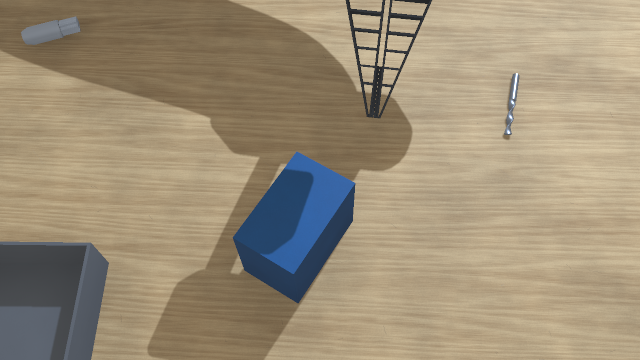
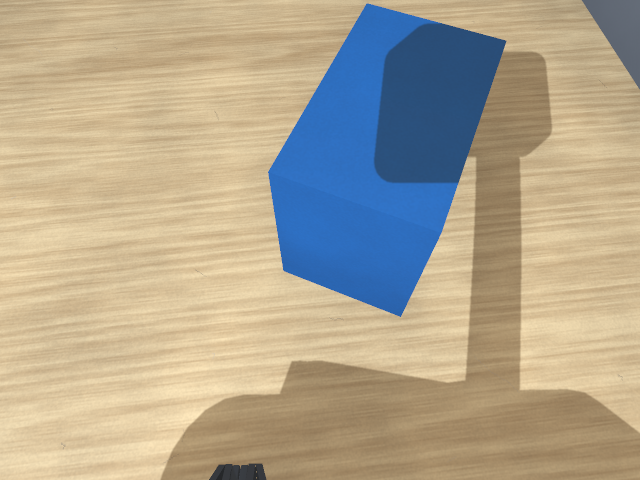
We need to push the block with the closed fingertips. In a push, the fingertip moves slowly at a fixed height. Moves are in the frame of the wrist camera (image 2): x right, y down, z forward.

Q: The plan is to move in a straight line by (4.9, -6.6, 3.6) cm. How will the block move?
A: It slides, and turns counterclockwise by about 20° (seen from above).

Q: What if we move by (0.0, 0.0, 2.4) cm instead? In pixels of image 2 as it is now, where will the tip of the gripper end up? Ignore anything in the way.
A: (256, 433)

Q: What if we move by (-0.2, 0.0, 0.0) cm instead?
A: (233, 477)

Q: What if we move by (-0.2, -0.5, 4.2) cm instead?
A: (259, 393)

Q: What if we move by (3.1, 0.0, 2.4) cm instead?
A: (368, 432)
